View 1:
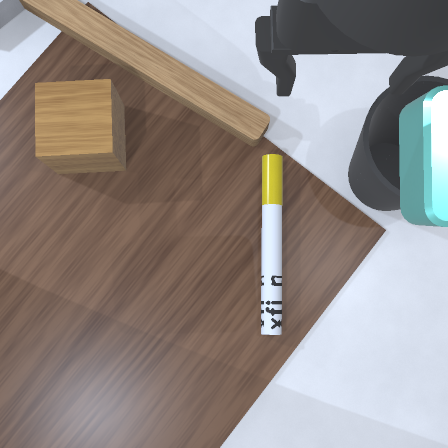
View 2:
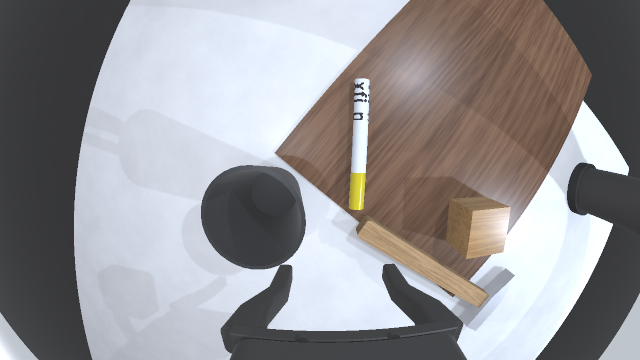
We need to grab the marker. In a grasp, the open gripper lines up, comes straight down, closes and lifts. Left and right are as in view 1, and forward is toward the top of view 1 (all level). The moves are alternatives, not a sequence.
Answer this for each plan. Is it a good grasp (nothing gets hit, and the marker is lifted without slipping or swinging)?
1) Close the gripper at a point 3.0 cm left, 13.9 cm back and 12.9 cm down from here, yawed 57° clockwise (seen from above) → No
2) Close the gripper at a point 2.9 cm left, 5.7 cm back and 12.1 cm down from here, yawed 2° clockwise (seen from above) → No
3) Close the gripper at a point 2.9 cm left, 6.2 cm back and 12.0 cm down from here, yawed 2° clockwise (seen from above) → No
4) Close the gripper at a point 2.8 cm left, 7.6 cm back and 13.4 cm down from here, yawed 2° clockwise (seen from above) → Yes
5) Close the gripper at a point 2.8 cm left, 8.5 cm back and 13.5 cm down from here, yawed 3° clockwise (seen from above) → Yes
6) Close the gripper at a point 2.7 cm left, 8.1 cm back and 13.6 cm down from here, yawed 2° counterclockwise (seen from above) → Yes
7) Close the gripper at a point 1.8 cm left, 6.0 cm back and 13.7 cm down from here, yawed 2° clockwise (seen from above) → Yes
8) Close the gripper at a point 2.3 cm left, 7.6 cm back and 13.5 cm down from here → Yes
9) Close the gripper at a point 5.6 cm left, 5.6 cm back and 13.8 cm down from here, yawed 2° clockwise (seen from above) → No
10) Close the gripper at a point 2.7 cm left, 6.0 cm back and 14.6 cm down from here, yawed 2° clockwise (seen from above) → No
